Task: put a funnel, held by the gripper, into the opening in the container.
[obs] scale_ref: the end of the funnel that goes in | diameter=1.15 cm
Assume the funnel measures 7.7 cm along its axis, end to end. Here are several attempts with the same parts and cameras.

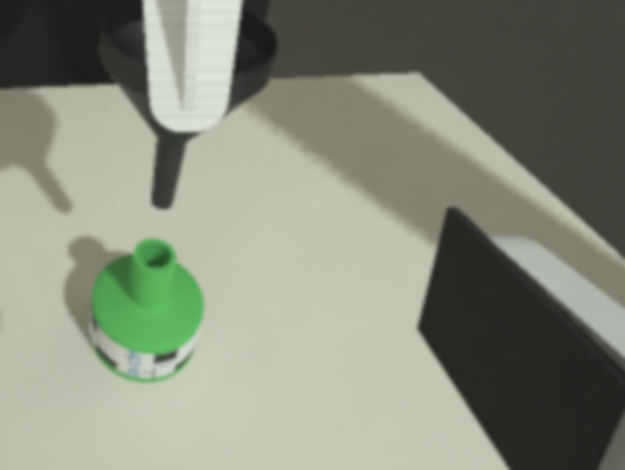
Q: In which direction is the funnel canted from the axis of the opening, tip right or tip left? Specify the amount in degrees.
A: 0.0°
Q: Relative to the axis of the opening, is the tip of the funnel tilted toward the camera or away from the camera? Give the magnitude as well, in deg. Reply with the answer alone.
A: 0.0°
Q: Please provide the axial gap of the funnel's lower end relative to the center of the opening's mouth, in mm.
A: 24.3 mm

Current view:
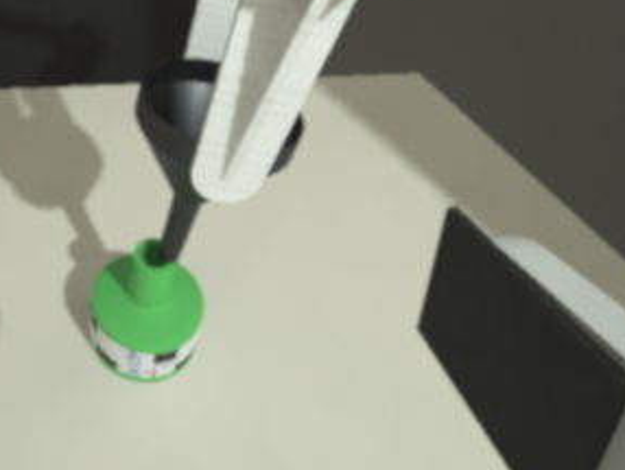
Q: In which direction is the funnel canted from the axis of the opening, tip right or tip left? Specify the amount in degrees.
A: Left, 6.3°
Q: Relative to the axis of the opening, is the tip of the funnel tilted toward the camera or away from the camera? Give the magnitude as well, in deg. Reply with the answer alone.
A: Toward, 3.2°
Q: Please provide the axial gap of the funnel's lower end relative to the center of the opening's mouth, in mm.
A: 1.6 mm

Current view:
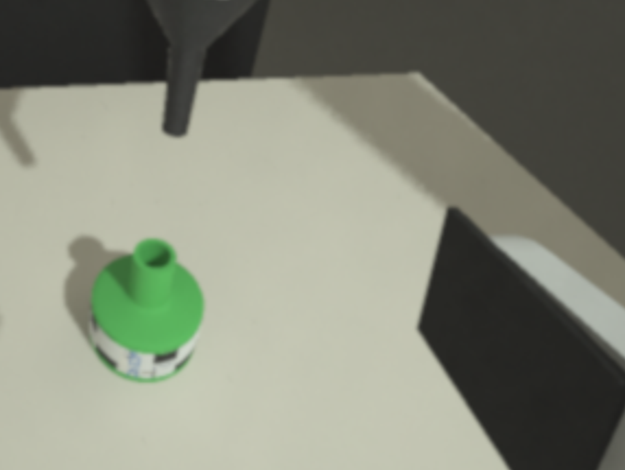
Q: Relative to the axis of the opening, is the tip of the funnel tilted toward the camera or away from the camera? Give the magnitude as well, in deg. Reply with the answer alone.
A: Toward, 5.5°
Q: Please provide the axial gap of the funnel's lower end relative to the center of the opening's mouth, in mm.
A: 63.4 mm

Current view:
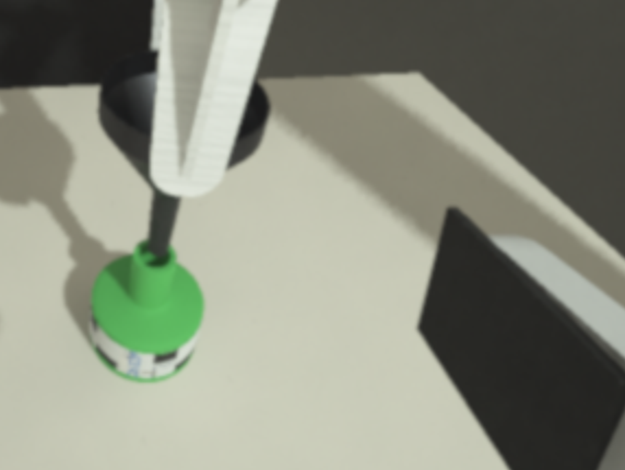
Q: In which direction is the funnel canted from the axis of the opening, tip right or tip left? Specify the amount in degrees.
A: Left, 0.1°
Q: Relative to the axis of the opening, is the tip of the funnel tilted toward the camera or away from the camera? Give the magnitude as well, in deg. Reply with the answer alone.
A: Toward, 0.2°
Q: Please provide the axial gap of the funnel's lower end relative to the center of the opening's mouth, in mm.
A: 4.6 mm

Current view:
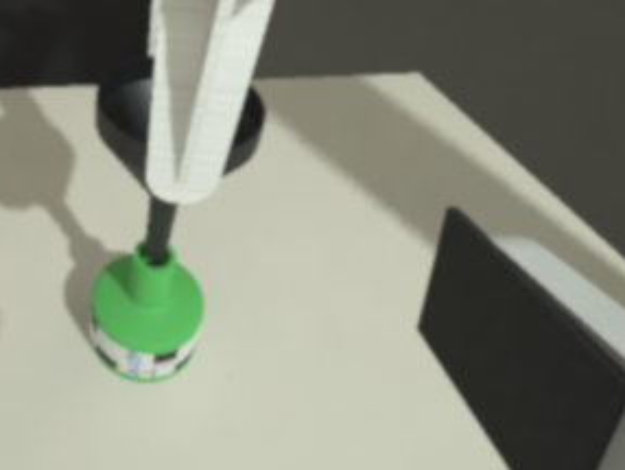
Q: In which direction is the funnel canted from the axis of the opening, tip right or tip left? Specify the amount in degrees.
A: 0.0°
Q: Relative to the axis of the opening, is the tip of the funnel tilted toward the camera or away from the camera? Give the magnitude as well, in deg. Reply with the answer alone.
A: 0.0°
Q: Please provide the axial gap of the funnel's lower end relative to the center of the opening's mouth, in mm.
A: 1.9 mm

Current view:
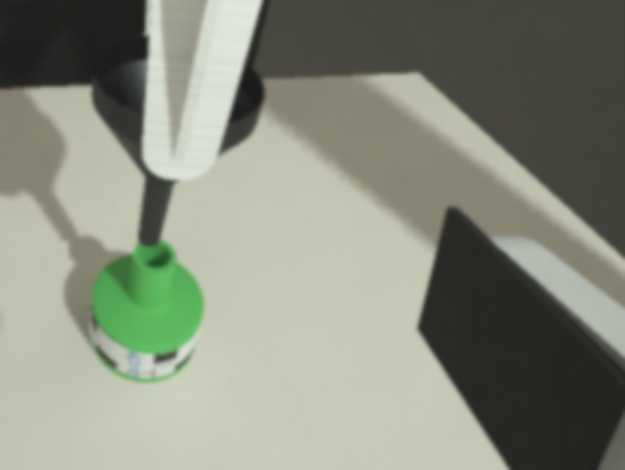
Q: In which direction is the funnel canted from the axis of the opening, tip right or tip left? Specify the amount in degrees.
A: Left, 1.4°
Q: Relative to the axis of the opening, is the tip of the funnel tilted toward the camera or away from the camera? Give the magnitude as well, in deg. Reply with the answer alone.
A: Toward, 1.7°
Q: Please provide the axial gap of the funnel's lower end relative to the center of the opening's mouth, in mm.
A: 9.7 mm
